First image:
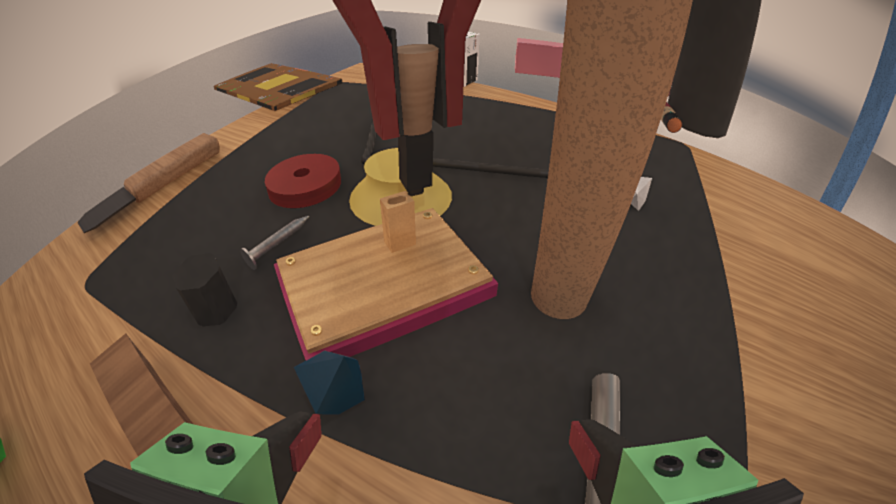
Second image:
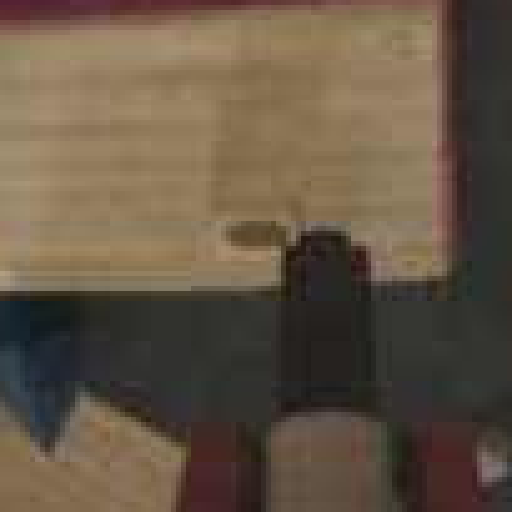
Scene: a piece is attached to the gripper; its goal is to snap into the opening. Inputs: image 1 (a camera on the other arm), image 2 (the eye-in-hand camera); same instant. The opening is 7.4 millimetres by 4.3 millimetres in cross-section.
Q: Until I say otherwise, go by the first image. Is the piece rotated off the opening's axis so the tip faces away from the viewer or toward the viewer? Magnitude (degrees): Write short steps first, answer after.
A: If it were straight, the piece would be seen about 56° from end-on
It's seen about 53° from end-on
Its back end leans 56 - 53 = 3° toward the viewer, so its tip points away from the viewer
=> 3 deg away
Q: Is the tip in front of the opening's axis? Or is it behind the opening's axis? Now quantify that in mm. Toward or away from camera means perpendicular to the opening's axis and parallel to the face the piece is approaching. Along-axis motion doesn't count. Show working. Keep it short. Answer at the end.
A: The first image: tip at (415, 192), opening at (396, 199)
The second image: tip at (324, 238), opening at (258, 235)
Let g be the gap along the axis, d the offset away from the first image's camera, and s the offset to the right in the first image
s ≈ 7.3 mm
In the first image it looks 2.1 mm out along the axis: 0.82 g + 0.57 d - 0.02 s = 2.1
In the second image it looks -0.2 mm out along the axis: 0.7 g - 0.69 d + 0.17 s = -0.2
Solving: g = 0.8 mm, d = 2.9 mm
=> 2.9 mm behind
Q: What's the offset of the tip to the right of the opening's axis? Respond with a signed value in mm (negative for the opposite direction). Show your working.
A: Tip at (415, 192), opening at (396, 199)
Gap along the axis ≈ 0.7 mm
Pushed straight in, it lands at (415, 194)
Its miss has a component of 19.2 px to the right
Scale that way ≈ 2.62 px/mm
Offset = 19.2 / 2.62 = 7.3 mm
=> 7.3
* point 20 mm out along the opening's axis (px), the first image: (393, 153)
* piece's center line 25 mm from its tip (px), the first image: (415, 135)
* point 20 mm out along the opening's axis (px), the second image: (251, 365)
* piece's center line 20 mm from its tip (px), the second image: (326, 374)
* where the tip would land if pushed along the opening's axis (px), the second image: (324, 234)
